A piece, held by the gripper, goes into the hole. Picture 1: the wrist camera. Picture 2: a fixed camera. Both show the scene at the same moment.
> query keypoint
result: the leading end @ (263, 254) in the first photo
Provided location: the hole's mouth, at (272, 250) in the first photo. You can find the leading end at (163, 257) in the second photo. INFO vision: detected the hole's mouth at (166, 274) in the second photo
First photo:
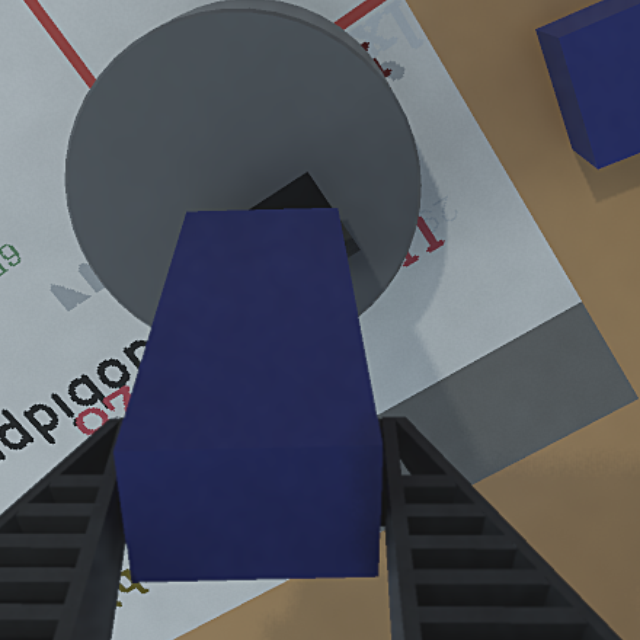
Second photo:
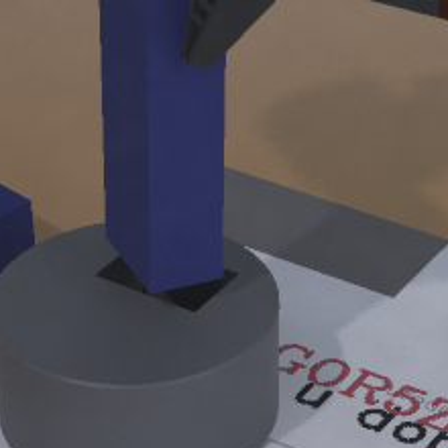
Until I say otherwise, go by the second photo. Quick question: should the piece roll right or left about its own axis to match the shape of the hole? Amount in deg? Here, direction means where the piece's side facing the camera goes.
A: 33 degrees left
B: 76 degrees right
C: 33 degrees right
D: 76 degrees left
C

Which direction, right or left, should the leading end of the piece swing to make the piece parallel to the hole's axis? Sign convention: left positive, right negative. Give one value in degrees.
-2

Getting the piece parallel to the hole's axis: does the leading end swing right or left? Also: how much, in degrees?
right, 2 degrees

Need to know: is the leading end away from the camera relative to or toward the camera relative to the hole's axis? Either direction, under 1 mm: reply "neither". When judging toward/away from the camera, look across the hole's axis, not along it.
toward

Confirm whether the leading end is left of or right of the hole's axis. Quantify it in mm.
left, 0.9 mm

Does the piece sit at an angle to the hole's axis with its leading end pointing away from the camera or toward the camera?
toward

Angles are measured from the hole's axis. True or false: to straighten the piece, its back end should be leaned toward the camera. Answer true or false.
true
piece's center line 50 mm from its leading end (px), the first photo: (259, 360)
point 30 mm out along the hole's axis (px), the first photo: (267, 298)
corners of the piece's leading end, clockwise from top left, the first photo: (186, 211), (337, 207), (337, 296), (193, 299)
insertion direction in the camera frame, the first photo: [0.02, -0.39, 0.92]
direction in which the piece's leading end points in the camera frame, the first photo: [-0.01, -0.43, 0.90]
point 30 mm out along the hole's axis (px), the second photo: (163, 186)
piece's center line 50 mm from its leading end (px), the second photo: (162, 100)
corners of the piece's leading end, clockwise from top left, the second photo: (105, 236), (175, 222), (222, 278), (150, 294)
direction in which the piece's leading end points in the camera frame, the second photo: [-0.01, 0.79, 0.61]
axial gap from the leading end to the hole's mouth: 7.7 mm
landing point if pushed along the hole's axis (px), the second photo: (164, 278)
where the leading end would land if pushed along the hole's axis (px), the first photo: (265, 244)
